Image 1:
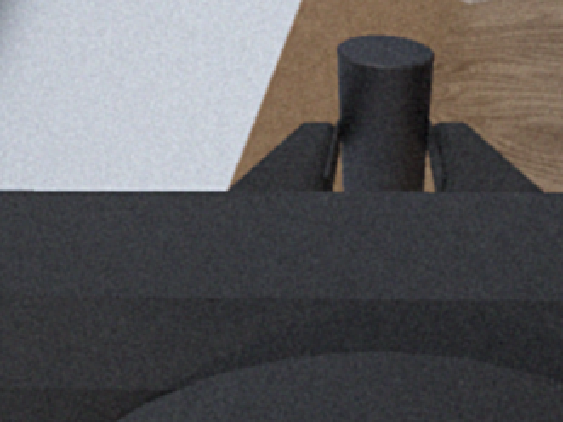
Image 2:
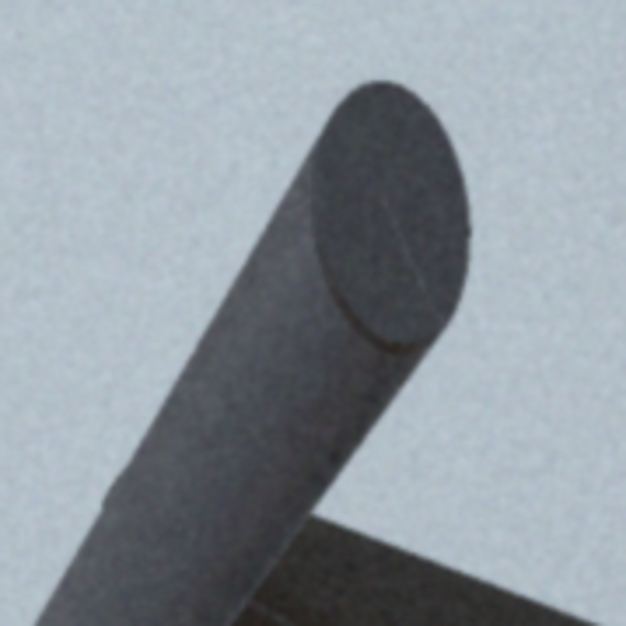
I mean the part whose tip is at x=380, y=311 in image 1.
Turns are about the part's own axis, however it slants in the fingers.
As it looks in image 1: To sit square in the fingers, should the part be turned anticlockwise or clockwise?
Anticlockwise
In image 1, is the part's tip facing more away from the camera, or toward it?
Away
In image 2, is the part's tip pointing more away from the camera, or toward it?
Toward
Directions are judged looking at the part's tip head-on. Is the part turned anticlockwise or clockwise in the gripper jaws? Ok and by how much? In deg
7 degrees anticlockwise
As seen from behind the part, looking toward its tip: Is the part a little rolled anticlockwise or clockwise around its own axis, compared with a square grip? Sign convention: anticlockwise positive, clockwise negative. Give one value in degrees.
-7
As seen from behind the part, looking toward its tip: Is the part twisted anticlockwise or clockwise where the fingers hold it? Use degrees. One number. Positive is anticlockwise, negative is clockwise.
-7
